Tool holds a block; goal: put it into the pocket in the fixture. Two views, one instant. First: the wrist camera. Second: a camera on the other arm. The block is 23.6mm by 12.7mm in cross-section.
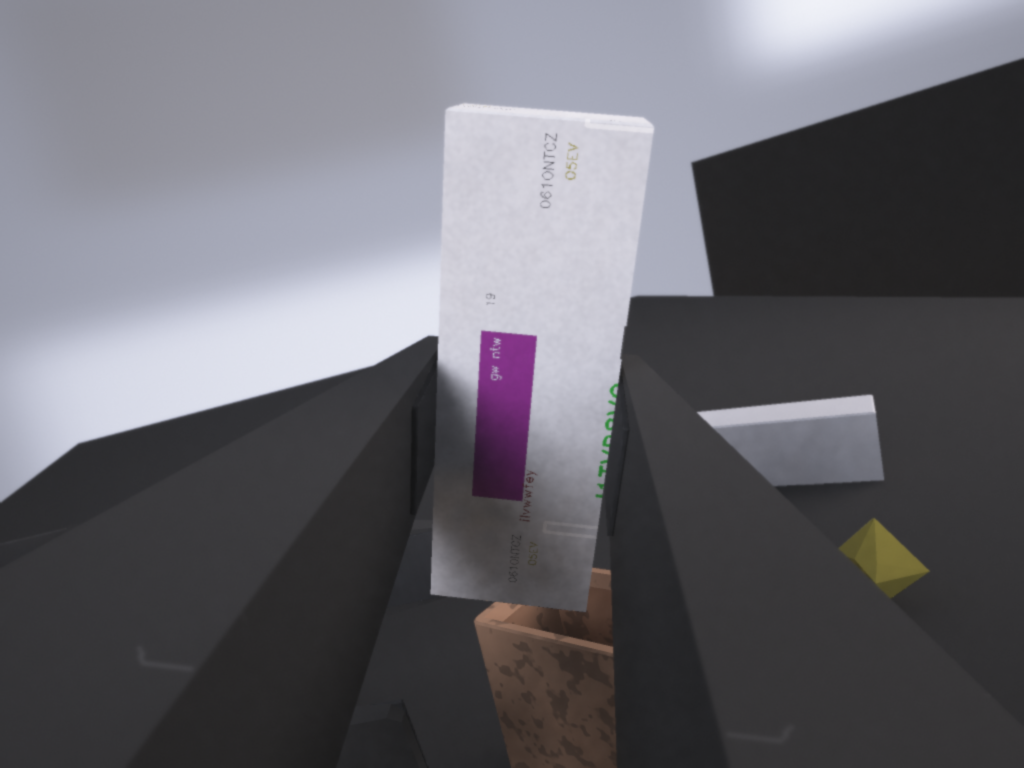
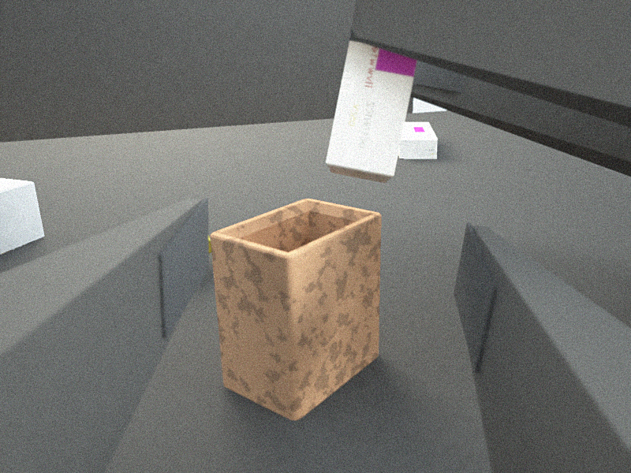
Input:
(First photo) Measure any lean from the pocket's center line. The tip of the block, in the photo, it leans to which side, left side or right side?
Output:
left
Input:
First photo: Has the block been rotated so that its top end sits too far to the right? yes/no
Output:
yes
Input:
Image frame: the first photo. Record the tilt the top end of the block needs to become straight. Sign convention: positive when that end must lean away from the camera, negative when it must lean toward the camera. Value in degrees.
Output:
14°
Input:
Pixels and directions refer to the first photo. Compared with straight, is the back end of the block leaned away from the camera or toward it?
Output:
Toward the camera
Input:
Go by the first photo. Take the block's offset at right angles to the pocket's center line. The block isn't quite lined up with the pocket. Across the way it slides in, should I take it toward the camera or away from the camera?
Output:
away
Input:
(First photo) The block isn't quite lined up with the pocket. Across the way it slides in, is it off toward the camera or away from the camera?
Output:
toward
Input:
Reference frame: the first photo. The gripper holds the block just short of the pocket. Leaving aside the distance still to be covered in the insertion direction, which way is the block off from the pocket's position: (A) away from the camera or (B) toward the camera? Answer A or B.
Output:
B
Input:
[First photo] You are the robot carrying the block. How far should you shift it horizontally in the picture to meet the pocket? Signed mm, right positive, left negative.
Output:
+10.9 mm
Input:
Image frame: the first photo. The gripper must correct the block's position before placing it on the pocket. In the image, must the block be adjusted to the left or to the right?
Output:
To the right
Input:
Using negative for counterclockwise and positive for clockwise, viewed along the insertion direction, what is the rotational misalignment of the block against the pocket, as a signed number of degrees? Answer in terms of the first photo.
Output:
-33°
